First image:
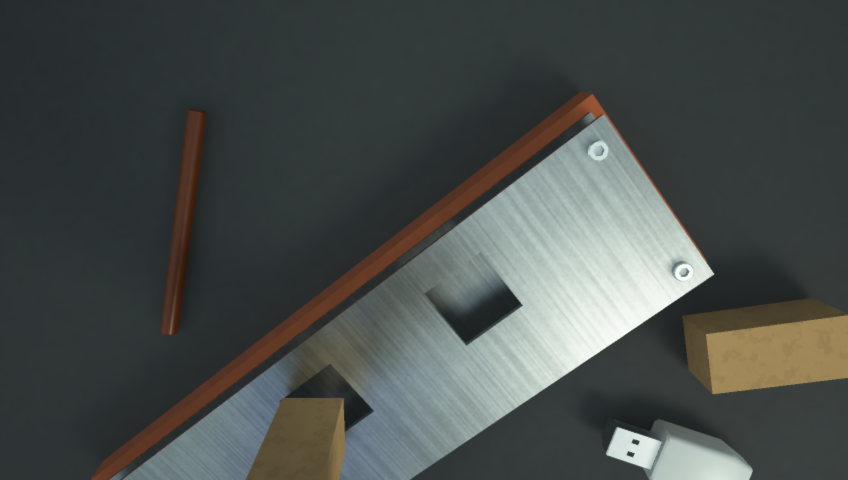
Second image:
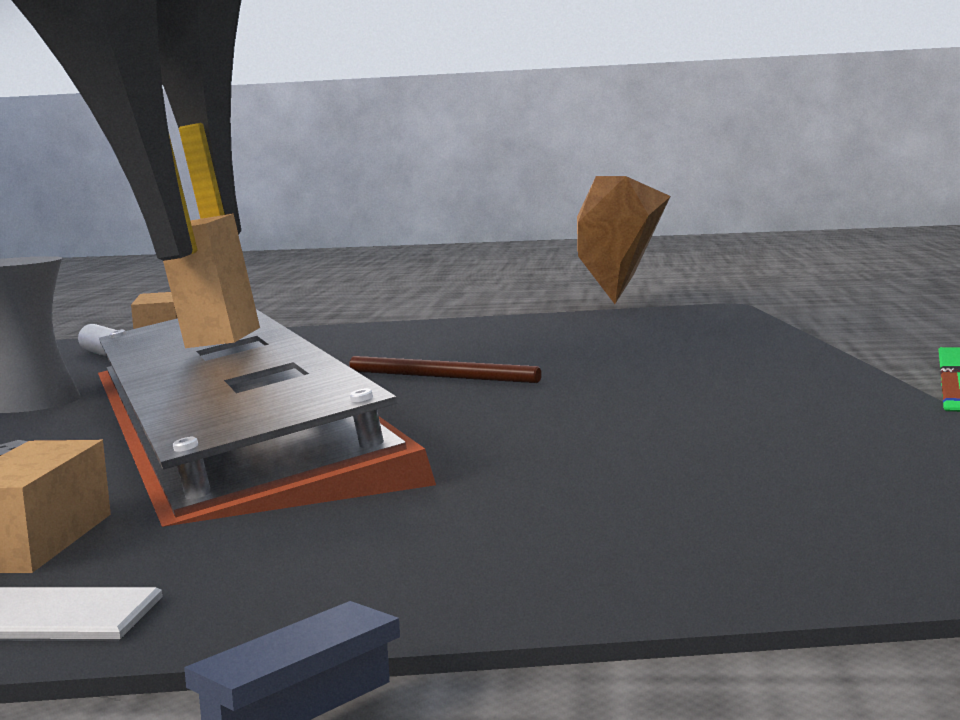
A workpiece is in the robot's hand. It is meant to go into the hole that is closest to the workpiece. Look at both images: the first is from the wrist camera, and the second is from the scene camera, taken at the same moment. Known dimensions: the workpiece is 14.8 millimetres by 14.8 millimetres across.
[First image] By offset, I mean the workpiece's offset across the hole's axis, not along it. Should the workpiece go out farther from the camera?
No
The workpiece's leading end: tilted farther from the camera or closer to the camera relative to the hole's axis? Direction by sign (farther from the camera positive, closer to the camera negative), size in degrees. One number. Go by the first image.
0.2
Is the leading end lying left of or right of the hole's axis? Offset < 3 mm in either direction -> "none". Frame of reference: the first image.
none
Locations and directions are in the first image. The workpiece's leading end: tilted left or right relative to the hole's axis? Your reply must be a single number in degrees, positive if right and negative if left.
-0.1
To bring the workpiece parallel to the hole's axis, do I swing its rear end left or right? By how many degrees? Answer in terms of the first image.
0.1° left
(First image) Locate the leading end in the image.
[314, 424]
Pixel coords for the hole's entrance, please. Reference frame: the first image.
[326, 406]
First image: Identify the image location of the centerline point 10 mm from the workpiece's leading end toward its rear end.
[306, 450]
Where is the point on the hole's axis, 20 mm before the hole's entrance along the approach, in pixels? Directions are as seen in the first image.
[311, 458]
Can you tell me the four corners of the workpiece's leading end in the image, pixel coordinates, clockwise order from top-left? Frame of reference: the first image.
[282, 397], [343, 397], [345, 450], [286, 450]
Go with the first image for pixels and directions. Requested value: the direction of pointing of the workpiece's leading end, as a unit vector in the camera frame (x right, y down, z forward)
[0.00, -0.27, 0.96]
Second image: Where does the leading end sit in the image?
[223, 337]
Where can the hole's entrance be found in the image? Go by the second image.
[231, 347]
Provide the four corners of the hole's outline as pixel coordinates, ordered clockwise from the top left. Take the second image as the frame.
[195, 351], [257, 335], [269, 344], [205, 360]
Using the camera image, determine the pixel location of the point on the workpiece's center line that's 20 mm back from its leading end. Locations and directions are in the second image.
[205, 264]
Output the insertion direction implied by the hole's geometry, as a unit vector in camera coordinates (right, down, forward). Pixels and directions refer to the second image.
[0.18, 0.95, 0.23]
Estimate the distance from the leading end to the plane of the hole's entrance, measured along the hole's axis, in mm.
2.3
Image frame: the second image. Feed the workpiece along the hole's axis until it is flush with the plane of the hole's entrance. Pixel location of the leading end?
[225, 346]
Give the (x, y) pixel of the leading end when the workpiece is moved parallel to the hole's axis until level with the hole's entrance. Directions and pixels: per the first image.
[316, 418]
